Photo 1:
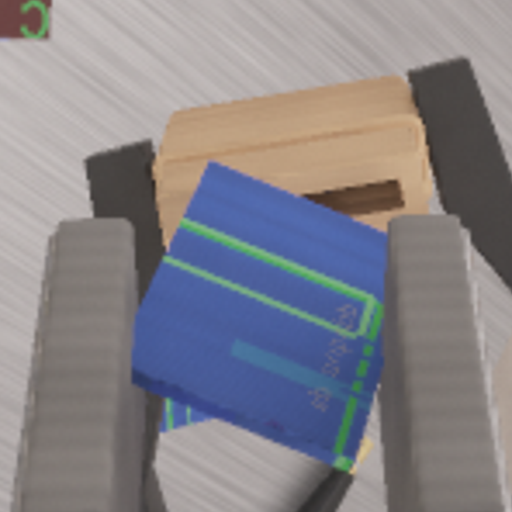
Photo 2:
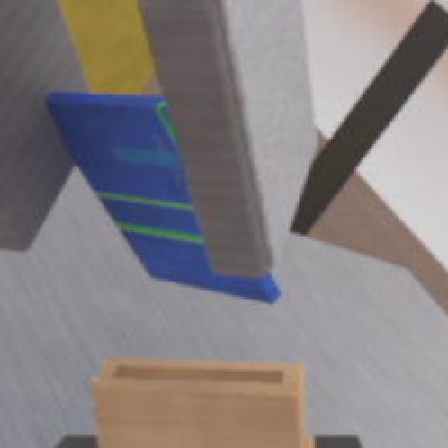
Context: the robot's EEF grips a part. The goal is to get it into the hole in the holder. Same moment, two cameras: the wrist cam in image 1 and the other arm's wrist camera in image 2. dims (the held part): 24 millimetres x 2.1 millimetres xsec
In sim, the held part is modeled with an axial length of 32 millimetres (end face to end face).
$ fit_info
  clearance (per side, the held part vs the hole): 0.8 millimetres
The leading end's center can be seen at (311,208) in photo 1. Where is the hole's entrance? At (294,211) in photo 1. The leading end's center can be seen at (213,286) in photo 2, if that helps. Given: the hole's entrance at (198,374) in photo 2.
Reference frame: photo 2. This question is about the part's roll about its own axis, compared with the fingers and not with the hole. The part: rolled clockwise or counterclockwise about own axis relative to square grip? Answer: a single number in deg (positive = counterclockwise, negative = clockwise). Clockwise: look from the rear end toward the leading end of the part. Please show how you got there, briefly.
Across its leading end, its midline runs from (209,291) to (217,281)
Square in the fingers, that would run from (210,291) to (215,281)
So it's rolled about 18° clockwise
Answer: -18
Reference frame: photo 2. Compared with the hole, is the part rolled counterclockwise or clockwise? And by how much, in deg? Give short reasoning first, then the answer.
Across its leading end, its midline runs from (209,291) to (217,281)
Matched to the hole, that would run from (212,291) to (213,281)
So it's rolled about 31° clockwise
Answer: 31° clockwise
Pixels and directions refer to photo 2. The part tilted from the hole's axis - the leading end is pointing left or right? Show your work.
Leading end at (213,286)
30 mm back along its center line: (109,112)
If it were straight, that would be at (197,69)
The difference has a component of 89.6 px left
At about 8.22 px/mm, that's 89.6 / 8.22 = 10.9 mm
Its rear end leans asin(10.9 / 30) = 21° that way, so its leading end points right
Answer: right
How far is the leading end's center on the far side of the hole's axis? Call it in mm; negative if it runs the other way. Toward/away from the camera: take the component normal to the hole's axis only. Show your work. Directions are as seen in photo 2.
Photo 2: leading end at (213,286), hole at (198,374)
Photo 1: leading end at (311,208), hole at (294,211)
Let g be the gap along the axis, d the offset away from photo 2's camera, and s the offset to the right in photo 2
s ≈ 3.2 mm
In photo 2 it looks 12.5 mm out along the axis: 0.87 g + 0.5 d - 0.01 s = 12.5
In photo 1 it looks -0.3 mm out along the axis: 0.27 g - 0.89 d - 0.36 s = -0.3
Solving: g = 12.7 mm, d = 2.9 mm
Answer: 2.9
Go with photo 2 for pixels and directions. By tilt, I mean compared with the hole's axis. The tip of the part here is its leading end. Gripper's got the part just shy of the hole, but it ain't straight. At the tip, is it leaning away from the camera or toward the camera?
Away
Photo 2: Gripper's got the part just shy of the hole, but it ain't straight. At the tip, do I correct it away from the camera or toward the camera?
Toward
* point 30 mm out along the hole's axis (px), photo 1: (295,293)
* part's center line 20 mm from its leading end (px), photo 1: (265,331)
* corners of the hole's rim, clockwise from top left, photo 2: (117,365), (284,371), (282,383), (111,377)
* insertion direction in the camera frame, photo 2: [0.01, 0.87, 0.50]
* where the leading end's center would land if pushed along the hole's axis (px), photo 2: (218,363)
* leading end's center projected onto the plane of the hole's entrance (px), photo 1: (309,178)
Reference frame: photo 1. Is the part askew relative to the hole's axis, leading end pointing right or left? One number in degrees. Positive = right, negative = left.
14
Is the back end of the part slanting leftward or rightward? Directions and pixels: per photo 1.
It slants leftward.
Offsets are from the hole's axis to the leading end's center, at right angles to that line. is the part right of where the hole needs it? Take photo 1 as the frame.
yes
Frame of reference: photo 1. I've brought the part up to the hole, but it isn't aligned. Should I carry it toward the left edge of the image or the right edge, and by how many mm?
The left edge, 1.9 mm
